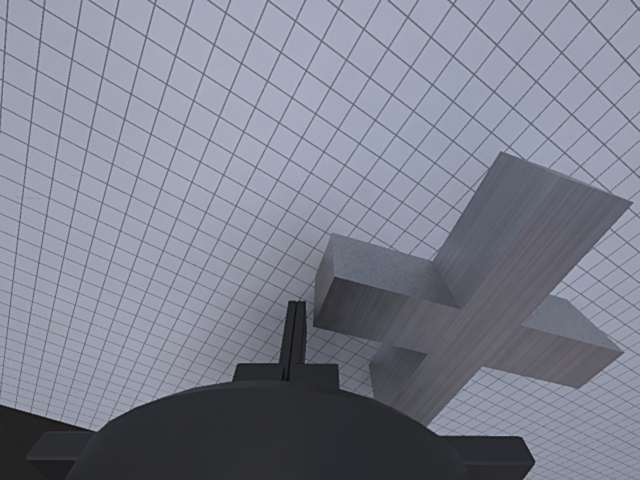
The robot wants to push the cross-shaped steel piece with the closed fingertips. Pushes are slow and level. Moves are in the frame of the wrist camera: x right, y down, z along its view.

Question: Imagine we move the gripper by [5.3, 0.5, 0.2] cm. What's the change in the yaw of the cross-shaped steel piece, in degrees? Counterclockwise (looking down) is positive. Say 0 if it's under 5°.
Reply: 0
